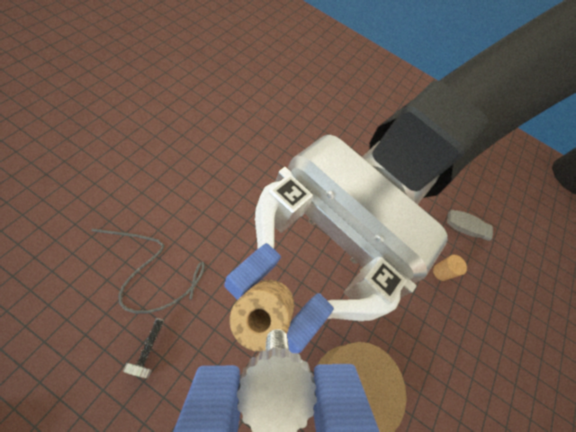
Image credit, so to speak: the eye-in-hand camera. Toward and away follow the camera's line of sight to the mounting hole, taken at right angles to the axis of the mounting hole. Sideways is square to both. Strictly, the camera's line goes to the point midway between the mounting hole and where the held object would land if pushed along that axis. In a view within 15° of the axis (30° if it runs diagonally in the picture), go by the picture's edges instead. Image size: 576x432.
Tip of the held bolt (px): [277, 339]
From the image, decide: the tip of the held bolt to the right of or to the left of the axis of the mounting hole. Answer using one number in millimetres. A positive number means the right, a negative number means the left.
9.2
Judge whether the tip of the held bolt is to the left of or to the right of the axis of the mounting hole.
Right
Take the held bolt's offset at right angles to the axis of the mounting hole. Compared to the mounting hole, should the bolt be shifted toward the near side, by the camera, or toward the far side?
Toward the near side, 0.8 mm.
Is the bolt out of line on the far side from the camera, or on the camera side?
On the far side from the camera, 0.8 mm.
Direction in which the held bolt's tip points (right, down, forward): [-0.03, 0.06, 1.00]
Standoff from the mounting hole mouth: 6.4 mm
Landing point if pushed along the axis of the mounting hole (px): [279, 334]
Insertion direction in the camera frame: [0.08, 0.06, 0.99]
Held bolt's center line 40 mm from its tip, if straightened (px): [257, 393]
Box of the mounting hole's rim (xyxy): [247, 309, 270, 333]
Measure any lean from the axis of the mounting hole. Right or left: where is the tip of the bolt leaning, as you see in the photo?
left
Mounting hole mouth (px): [259, 321]
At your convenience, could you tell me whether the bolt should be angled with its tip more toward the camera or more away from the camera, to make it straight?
Toward
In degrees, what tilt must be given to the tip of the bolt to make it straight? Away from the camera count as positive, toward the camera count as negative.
-3°
